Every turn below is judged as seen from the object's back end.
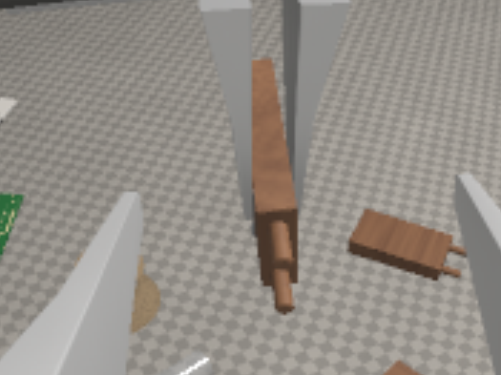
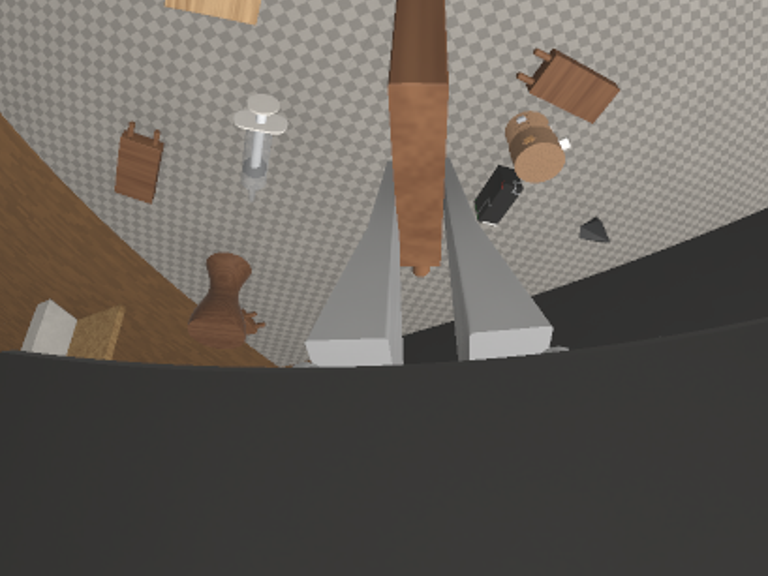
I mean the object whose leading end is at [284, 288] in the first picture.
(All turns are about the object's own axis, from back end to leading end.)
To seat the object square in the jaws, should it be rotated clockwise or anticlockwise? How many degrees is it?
anticlockwise, 2.7°
